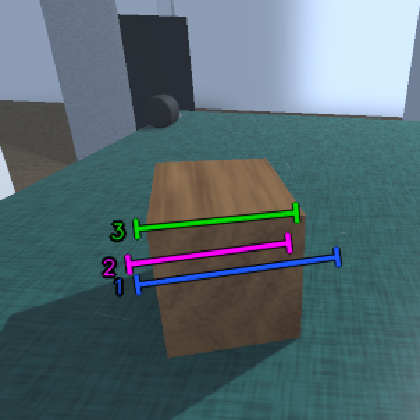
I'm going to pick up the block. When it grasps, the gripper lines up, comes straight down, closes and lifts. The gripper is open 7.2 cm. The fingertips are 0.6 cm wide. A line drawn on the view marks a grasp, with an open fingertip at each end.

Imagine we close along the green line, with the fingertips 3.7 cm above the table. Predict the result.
It's held firmly, and lifts cleanly.
